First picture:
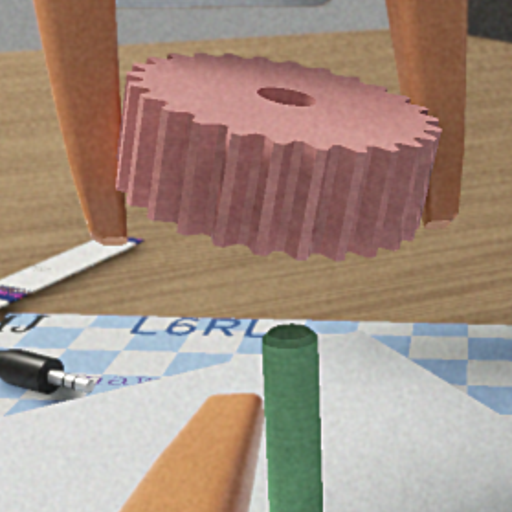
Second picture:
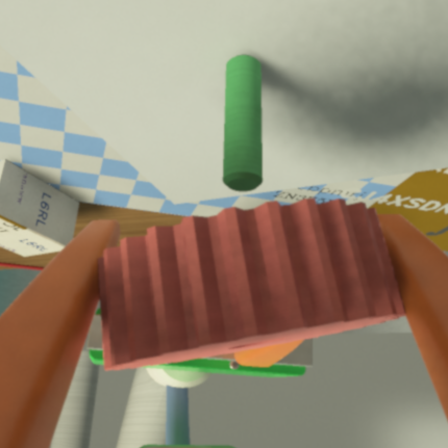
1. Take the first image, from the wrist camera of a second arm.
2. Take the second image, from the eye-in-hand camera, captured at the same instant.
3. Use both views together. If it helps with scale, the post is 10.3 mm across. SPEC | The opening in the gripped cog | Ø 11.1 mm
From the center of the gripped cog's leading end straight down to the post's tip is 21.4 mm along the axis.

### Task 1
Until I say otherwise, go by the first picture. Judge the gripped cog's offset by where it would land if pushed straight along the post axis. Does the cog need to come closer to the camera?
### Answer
Yes.
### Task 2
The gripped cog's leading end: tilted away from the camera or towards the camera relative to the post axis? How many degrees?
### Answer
6° away
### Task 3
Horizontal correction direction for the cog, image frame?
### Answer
right
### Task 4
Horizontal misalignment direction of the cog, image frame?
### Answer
left
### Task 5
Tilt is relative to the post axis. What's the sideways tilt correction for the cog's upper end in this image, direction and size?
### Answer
Left, 11°
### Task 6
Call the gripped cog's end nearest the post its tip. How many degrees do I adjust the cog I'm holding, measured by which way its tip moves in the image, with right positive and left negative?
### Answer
11°
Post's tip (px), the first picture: (289, 331)
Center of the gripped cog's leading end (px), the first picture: (269, 195)
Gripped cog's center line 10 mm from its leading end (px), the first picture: (278, 145)
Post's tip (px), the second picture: (242, 185)
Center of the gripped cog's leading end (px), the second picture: (238, 244)
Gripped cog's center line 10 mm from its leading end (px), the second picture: (247, 293)
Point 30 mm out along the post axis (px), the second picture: (241, 305)
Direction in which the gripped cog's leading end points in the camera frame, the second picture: [-0.16, -0.90, 0.41]
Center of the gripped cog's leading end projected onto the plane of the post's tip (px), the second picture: (239, 154)
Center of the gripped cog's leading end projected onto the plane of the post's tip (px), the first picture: (274, 301)
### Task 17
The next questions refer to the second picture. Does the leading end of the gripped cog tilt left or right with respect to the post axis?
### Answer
Left
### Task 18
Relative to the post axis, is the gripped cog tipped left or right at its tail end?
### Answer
Right
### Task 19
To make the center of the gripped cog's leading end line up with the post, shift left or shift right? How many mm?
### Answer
1 mm right
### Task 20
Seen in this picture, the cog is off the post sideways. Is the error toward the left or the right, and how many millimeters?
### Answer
Toward the left, 1 mm
